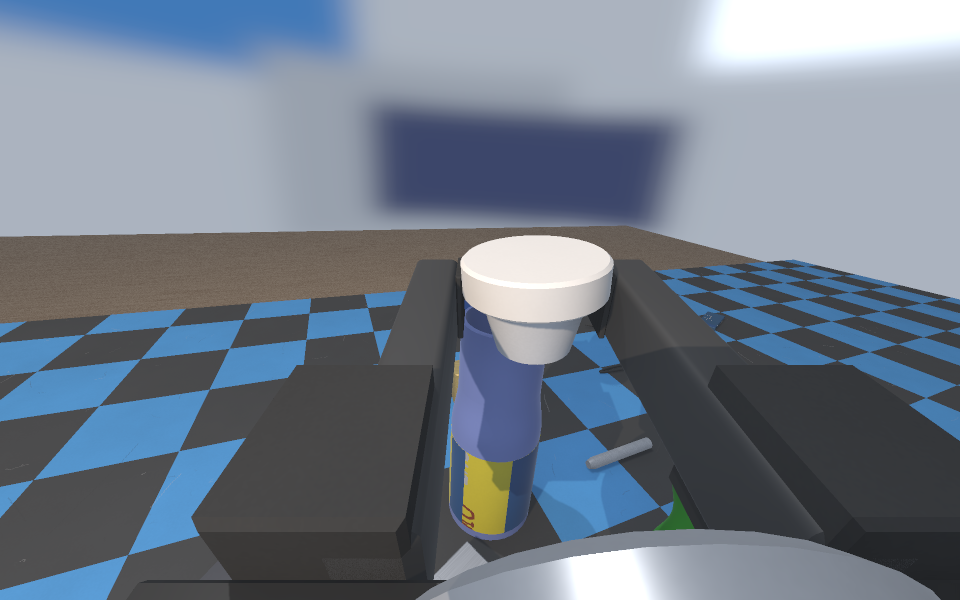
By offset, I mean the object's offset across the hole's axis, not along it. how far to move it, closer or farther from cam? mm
farther, 22.2 mm
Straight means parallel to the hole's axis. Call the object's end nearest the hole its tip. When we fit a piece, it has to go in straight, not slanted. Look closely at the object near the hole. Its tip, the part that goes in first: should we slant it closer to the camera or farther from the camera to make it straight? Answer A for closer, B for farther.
A
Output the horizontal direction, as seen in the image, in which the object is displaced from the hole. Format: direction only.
right
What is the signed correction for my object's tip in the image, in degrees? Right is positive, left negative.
-5°
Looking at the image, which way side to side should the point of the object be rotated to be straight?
Left
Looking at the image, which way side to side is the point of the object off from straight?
Right
